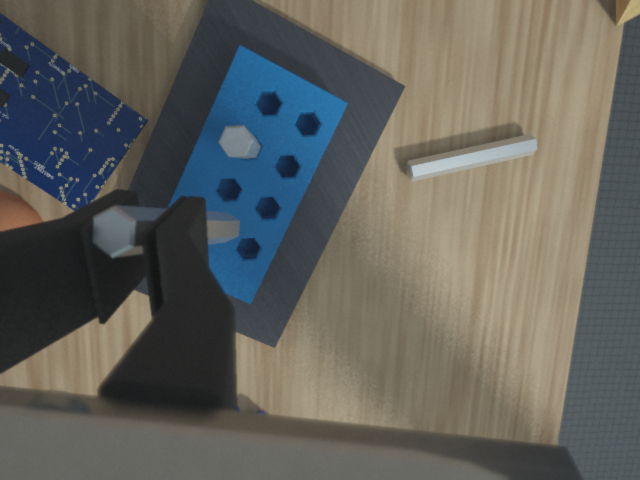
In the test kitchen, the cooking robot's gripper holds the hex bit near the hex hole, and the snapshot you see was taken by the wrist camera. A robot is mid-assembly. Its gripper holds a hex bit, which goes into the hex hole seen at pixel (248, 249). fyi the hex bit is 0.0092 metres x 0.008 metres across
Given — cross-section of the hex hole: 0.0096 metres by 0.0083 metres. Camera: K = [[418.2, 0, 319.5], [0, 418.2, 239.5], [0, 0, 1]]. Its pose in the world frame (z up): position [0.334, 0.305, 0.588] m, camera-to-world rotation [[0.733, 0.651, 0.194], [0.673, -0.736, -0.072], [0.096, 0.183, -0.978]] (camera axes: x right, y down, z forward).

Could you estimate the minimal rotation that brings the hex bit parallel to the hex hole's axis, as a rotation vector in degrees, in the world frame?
[-3, 15, 0]
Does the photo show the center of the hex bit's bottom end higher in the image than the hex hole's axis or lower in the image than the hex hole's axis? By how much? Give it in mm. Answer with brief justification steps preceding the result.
Leading end at (227, 227), hex hole at (248, 249)
Gap along the axis ≈ 31.9 mm
Pushed straight in, it lands at (237, 214)
Its miss has a component of 34.7 px toward the top of the picture
Scale that way ≈ 2.55 px/mm
Offset = 34.7 / 2.55 = 13.6 mm
So: 13.6 mm higher
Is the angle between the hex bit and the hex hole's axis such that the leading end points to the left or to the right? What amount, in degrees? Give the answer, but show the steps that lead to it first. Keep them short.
Leading end at (227, 227)
50 mm back along its center line: (135, 230)
If it were straight, that would be at (196, 267)
The difference has a component of 61.2 px to the left
At about 5.37 px/mm, that's 61.2 / 5.37 = 11.4 mm
Its back end leans asin(11.4 / 50) = 13° that way, so its leading end points to the right
So: 13 degrees right
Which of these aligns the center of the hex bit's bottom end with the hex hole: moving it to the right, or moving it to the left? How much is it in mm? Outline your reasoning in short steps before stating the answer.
Leading end at (227, 227), hex hole at (248, 249)
Gap along the axis ≈ 31.9 mm
Pushed straight in, it lands at (237, 214)
Its miss has a component of 9.8 px to the left
Scale that way ≈ 2.61 px/mm
Offset = 9.8 / 2.61 = 3.8 mm
So: 3.8 mm right
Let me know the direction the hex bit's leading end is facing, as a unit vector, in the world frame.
[0.26, 0.05, -0.96]
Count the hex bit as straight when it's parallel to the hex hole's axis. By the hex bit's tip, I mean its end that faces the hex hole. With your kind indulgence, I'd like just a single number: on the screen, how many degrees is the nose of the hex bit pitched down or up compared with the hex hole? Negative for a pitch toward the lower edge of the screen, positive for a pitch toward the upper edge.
-8°
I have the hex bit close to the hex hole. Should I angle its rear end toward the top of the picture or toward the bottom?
Bottom
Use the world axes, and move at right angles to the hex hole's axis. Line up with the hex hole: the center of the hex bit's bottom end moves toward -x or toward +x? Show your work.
Move to the right ≈ 3.8 mm, along [0.74, 0.68, 0.00]
Move toward the bottom of the picture ≈ 13.6 mm, along [0.68, -0.74, 0.00]
x: 3.8 × 0.74 + 13.6 × 0.68 = 12.1 mm
So: +x
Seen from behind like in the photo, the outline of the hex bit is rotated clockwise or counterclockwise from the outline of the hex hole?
counterclockwise
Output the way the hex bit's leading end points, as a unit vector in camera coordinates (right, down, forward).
[0.13, -0.04, 0.99]
